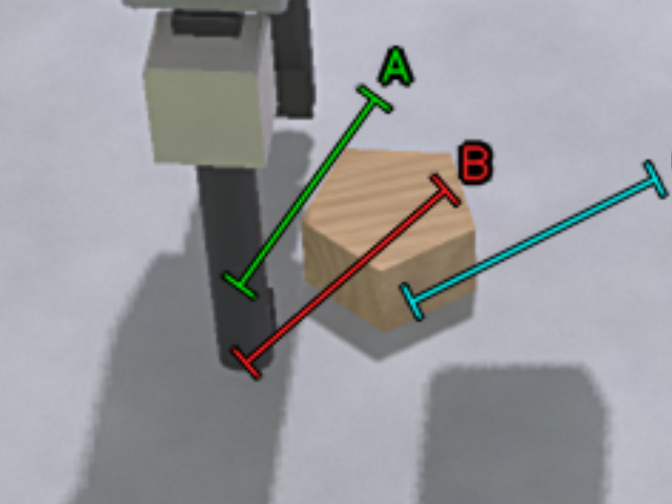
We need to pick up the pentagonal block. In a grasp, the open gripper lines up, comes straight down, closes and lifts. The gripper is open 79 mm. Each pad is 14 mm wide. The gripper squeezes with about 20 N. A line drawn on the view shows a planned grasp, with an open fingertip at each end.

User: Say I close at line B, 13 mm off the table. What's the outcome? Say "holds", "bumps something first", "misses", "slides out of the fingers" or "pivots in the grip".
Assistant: bumps something first
